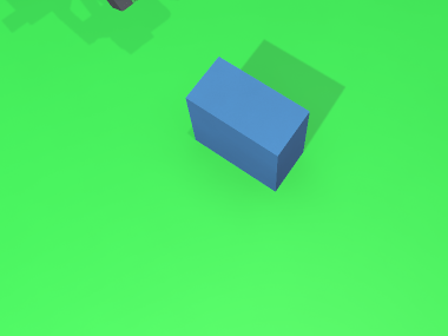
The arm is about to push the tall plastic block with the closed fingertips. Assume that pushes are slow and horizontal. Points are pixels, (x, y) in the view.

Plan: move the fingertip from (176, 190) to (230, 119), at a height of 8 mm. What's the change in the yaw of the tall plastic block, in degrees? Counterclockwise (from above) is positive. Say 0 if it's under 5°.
-57

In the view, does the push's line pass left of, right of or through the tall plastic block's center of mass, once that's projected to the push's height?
Left of it

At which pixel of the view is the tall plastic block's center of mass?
(248, 126)
